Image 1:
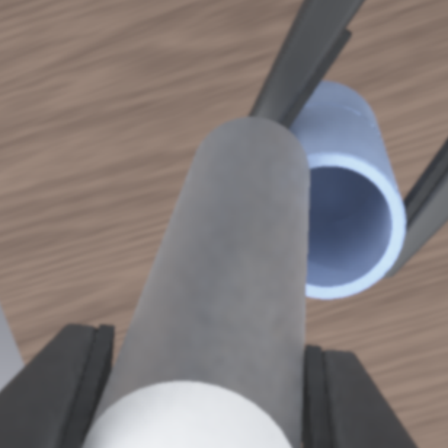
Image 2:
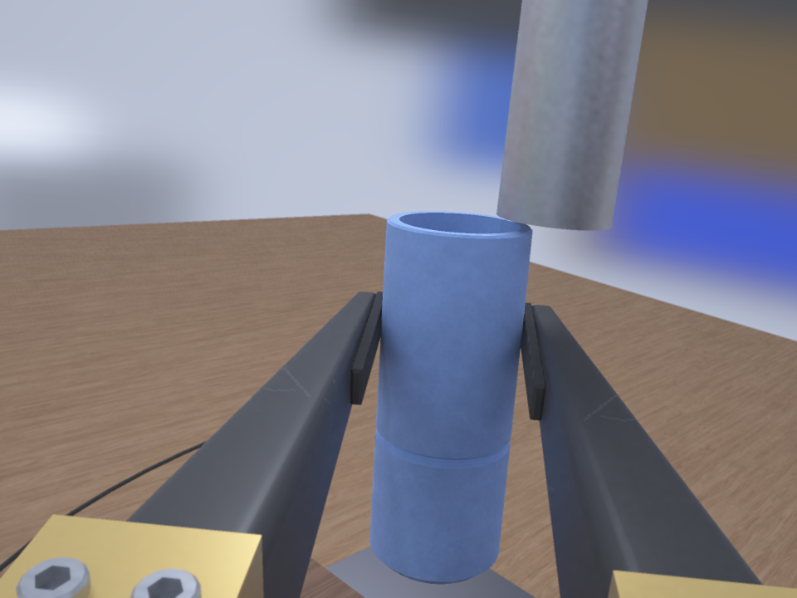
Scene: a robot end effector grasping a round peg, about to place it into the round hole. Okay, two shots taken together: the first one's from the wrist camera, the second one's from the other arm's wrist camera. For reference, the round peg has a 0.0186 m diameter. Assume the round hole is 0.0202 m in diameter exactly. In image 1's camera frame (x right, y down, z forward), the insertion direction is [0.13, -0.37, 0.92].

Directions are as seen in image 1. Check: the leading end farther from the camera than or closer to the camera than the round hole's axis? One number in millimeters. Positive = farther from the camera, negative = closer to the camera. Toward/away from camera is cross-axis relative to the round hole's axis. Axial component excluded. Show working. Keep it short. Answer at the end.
Image 1: leading end at x=250, y=175, round hole at x=328, y=227
Image 2: leading end at x=553, y=220, round hole at x=459, y=222
Let g be the gap along the axis, d the offset away from image 1's camera, and s the offset to the right in image 1
s ≈ -12.0 mm
In image 1 it looks -9.6 mm out along the axis: 0.29 g + 0.95 d + 0.09 s = -9.6
In image 2 it looks 1.5 mm out along the axis: 0.99 g + 0.13 d - 0.09 s = 1.5
Solving: g = 1.7 mm, d = -9.5 mm
So: -9.5
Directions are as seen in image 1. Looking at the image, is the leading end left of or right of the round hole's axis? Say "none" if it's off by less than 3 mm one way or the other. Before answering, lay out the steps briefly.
Leading end at x=250, y=175, round hole at x=328, y=227
Gap along the axis ≈ 1.6 mm
Pushed straight in, it lands at x=250, y=173
Its miss has a component of 76.3 px left
Scale that way ≈ 6.36 px/mm
Offset = 76.3 / 6.36 = 12.0 mm
So: left
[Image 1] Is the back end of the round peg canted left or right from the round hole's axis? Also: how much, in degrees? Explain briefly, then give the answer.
Leading end at x=250, y=175
50 mm back along its center line: x=229, y=275
If it were straight, that would be at x=241, y=279
The difference has a component of 11.8 px left
At about 8.22 px/mm, that's 11.8 / 8.22 = 1.4 mm
Its back end leans asin(1.4 / 50) = 2° that way, so its leading end points right
So: 2° left
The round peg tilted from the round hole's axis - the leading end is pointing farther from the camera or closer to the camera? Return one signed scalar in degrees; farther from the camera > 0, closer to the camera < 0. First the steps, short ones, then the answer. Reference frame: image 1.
If it were straight, the round peg would be seen about 15° from end-on
It's seen about 14° from end-on
Its back end leans 15 - 14 = 1° closer to the camera, so its leading end points farther from the camera
So: 1
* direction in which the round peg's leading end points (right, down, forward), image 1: [0.16, -0.36, 0.92]
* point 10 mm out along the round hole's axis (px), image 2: x=464, y=161
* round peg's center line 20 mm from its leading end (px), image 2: x=570, y=94
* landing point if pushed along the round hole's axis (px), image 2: x=552, y=229
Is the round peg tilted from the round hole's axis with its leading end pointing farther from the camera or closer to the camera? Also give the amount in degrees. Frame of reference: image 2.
1° closer
